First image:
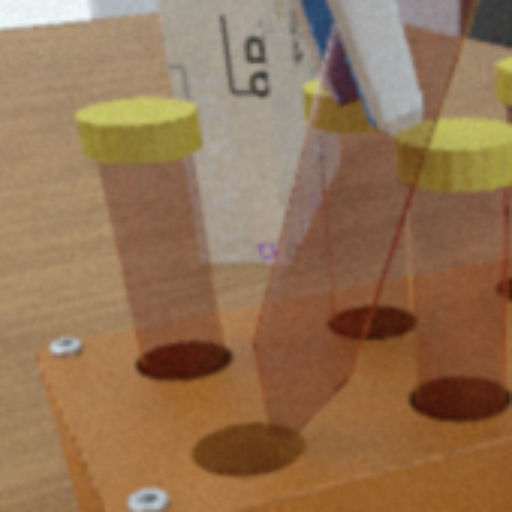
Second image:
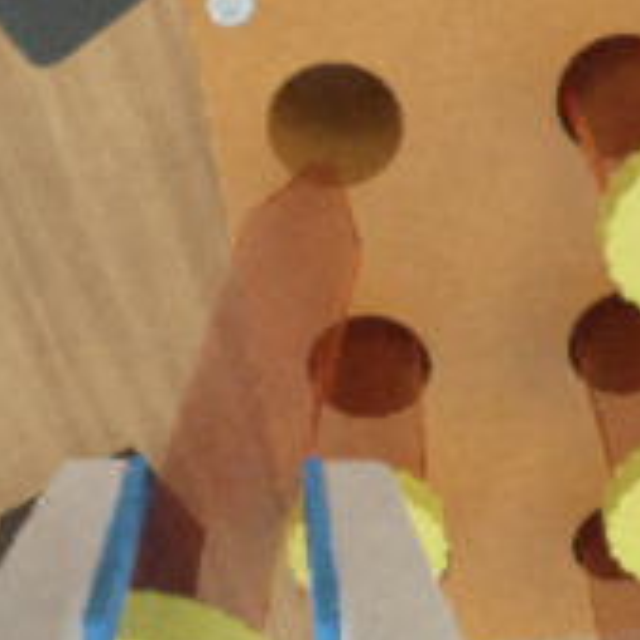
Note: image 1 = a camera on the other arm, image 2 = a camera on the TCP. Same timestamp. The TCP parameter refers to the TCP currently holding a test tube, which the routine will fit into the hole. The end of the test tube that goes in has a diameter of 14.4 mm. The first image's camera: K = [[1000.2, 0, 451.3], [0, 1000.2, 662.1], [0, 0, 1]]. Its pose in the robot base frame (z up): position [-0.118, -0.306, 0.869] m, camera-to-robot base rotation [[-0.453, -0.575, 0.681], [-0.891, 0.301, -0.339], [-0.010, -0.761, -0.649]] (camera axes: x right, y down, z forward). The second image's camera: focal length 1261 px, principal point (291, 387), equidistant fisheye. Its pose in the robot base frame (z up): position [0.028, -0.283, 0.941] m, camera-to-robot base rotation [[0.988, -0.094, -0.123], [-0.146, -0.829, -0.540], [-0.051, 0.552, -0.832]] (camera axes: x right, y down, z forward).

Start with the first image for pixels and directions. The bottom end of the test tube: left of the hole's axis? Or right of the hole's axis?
right
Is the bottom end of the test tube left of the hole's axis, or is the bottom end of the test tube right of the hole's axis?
right
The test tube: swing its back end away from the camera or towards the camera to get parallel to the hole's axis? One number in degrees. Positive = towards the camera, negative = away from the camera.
-8
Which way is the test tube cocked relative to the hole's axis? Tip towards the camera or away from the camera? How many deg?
8° away
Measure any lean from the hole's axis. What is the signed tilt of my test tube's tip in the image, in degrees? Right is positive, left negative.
-20°
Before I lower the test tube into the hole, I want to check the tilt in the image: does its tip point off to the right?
No
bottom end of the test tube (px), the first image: (281, 432)
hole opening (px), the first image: (249, 448)
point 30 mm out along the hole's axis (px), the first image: (216, 243)
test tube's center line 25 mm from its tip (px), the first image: (326, 279)
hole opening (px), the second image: (335, 126)
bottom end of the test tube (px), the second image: (324, 170)
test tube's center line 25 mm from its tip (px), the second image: (278, 319)
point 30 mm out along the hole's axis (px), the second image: (328, 232)
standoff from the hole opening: 2 mm
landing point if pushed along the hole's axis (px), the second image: (324, 162)
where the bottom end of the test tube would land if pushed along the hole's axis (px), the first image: (283, 446)
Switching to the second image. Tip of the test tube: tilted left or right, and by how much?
Right by 9°
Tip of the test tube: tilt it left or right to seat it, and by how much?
Left by 9°
